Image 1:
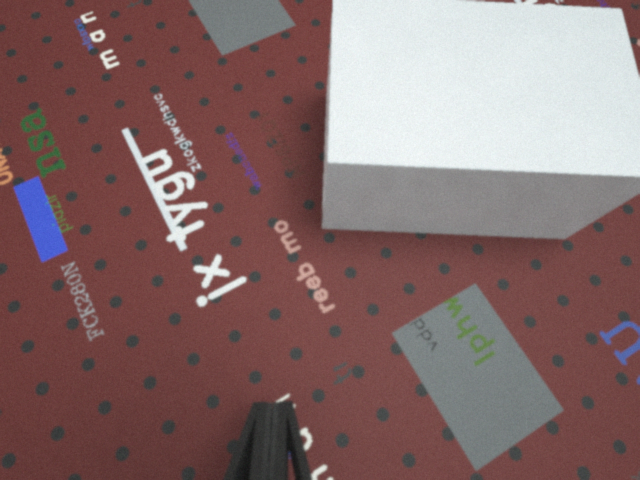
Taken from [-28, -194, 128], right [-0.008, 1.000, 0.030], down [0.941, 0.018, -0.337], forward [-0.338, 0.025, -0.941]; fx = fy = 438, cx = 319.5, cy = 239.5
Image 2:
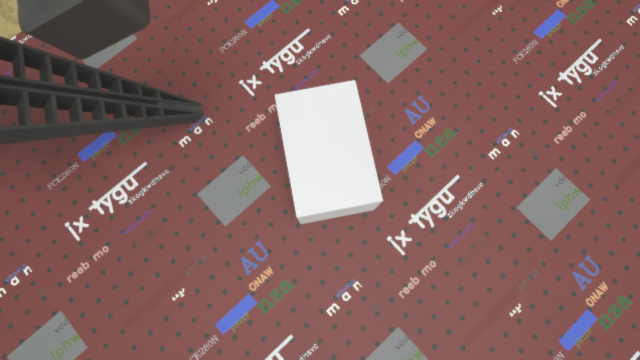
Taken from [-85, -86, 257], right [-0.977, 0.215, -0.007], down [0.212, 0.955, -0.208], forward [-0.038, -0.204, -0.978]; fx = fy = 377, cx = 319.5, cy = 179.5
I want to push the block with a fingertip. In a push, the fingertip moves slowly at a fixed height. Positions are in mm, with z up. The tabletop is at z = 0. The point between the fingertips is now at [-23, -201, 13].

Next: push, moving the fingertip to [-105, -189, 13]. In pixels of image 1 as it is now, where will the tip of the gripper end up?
[326, 128]

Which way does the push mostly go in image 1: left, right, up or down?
up

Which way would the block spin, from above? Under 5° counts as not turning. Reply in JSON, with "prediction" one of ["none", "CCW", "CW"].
{"prediction": "CW"}

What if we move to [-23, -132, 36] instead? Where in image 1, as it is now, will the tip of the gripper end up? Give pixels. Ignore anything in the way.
[618, 428]

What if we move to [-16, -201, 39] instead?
[262, 465]
